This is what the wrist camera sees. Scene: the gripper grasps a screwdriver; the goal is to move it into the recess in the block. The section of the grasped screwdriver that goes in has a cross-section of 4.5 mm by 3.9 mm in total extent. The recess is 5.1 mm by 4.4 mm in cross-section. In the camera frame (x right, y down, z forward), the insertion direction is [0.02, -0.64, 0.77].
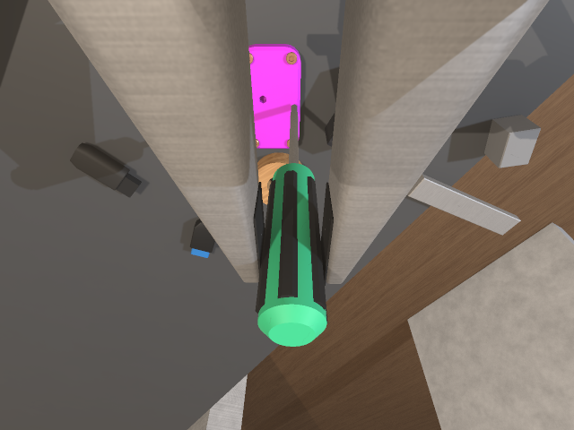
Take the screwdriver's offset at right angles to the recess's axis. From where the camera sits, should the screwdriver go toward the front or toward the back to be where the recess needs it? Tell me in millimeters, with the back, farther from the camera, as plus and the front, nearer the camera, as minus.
-1.3 mm

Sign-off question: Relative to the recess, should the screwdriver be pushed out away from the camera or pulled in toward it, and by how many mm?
In toward the camera, 1.3 mm

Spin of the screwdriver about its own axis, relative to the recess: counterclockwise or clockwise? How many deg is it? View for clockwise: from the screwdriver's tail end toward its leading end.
Can't tell exactly from this view: somewhere between 7.0° clockwise and 25.0° counterclockwise. I'd look again from closer, or from another side.
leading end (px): (294, 107)
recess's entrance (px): (262, 99)
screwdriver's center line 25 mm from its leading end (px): (294, 123)
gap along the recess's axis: 2.2 mm
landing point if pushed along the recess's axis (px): (294, 106)
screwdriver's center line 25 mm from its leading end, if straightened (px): (294, 123)
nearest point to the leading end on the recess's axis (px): (262, 100)
